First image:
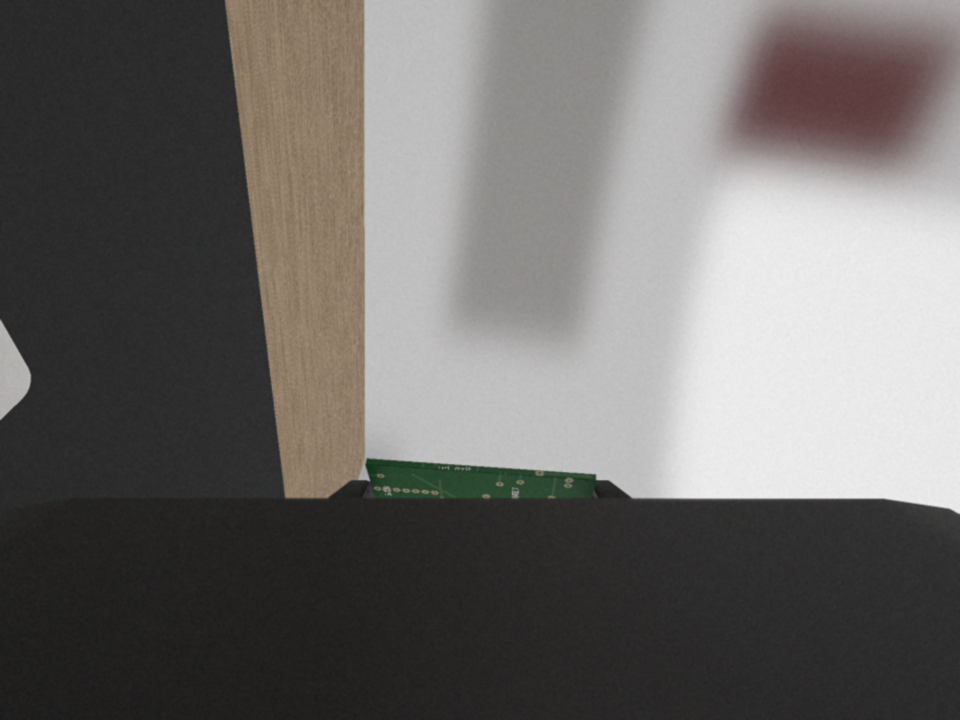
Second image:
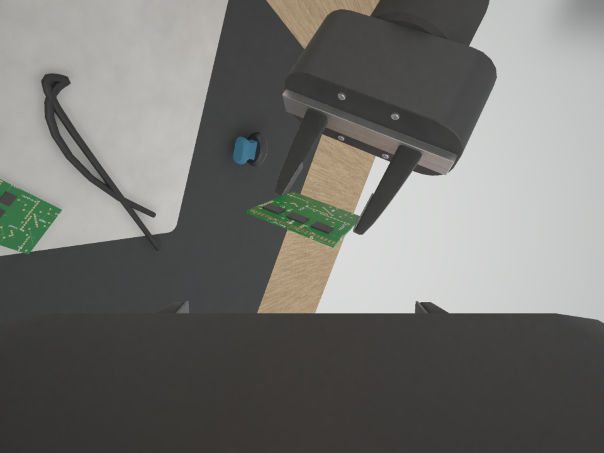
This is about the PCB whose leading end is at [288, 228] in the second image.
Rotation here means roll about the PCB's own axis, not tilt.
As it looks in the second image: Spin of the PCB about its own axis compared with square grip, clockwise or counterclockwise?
Counterclockwise
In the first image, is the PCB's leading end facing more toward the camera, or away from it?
Away
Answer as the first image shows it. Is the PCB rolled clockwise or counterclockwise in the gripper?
Clockwise
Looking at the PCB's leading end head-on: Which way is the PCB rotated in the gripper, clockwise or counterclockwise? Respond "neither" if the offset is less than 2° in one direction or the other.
Counterclockwise
